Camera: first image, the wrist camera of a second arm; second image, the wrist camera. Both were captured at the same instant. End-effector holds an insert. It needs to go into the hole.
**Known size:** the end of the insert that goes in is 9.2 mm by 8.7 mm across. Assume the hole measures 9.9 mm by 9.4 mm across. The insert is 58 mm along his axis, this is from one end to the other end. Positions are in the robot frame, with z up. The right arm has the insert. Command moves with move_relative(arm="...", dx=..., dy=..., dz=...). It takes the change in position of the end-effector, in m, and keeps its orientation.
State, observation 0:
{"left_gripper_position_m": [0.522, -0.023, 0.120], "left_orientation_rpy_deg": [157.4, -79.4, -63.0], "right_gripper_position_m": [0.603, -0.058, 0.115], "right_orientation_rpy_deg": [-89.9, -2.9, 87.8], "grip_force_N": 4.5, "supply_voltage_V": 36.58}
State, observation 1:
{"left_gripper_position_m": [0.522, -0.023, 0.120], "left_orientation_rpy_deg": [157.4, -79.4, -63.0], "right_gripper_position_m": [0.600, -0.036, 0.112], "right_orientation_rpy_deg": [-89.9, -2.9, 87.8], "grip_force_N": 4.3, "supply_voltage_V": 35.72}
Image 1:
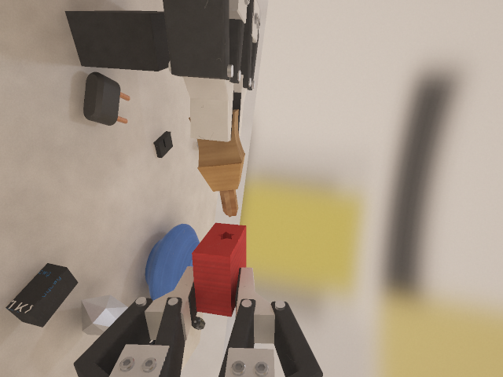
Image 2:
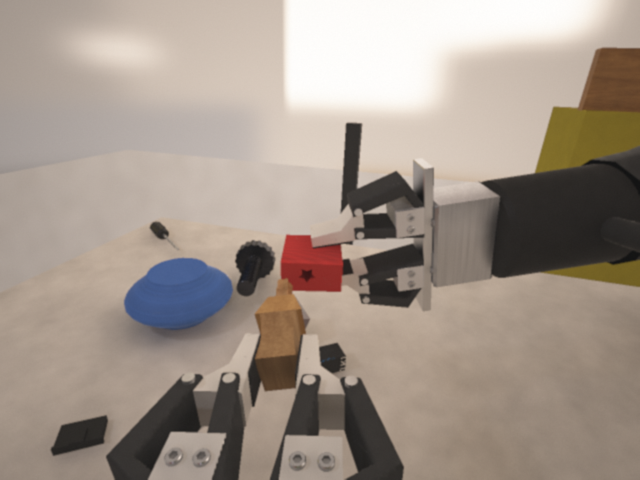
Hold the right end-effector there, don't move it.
move_relative(arm="right", dx=0.000, dy=0.000, dz=0.000)
